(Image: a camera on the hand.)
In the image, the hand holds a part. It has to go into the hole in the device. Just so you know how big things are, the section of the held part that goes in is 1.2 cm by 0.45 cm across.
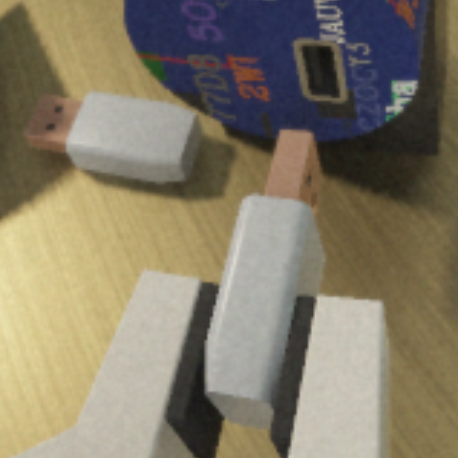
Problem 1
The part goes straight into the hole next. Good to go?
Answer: Yes. It's lined up and straight, so slide it straight in.
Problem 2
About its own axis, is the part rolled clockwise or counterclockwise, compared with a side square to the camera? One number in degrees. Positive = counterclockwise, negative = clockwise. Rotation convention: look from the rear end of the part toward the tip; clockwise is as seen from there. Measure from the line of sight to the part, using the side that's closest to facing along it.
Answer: 14.5
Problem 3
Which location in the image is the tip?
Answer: [302, 154]
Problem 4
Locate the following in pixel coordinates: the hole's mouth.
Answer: [321, 71]
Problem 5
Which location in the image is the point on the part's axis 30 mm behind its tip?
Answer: [259, 351]
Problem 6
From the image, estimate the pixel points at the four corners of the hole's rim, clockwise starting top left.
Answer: [300, 43], [332, 46], [340, 97], [310, 95]
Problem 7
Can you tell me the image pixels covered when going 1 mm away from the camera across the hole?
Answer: 4.0
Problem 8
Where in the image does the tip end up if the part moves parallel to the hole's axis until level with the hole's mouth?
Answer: [321, 72]
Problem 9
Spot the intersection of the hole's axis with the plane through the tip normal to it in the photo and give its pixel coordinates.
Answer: [302, 153]
